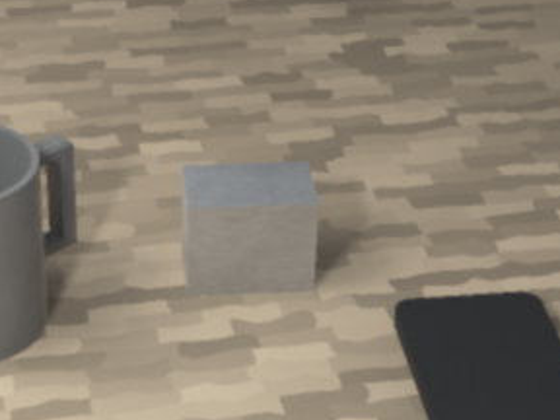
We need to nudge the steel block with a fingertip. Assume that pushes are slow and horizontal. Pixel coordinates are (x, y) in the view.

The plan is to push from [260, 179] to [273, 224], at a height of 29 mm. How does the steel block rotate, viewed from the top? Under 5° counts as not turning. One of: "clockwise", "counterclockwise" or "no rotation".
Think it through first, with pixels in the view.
In the view, it goes mostly down.
The center of mass is at [248, 228].
The push's line passes right of the center of mass.
Pushing down, right of the center of mass, turns it clockwise.
Answer: clockwise
